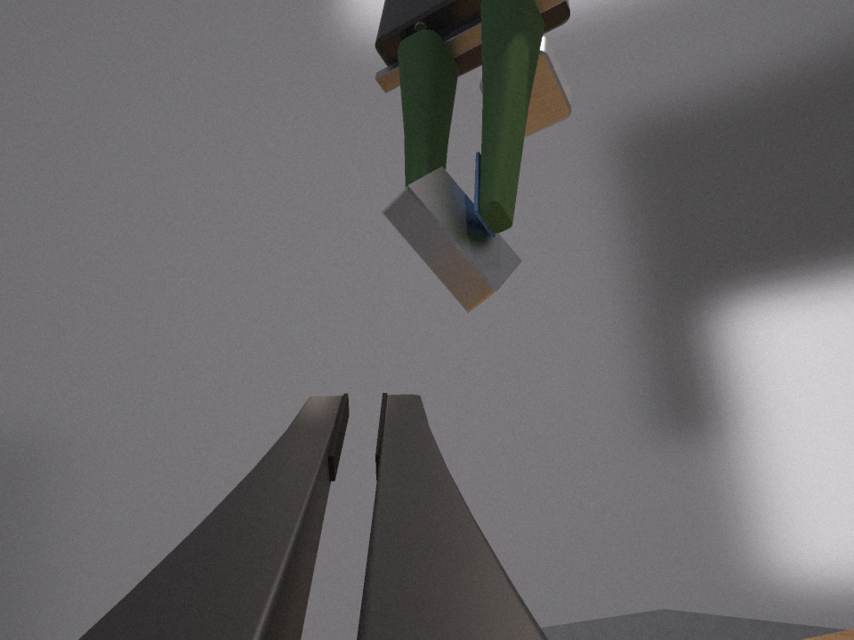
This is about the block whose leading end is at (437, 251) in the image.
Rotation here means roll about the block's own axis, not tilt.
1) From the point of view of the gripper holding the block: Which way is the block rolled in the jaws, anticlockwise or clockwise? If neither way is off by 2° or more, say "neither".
Clockwise
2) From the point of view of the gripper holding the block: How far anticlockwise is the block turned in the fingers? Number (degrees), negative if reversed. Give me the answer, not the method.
-19
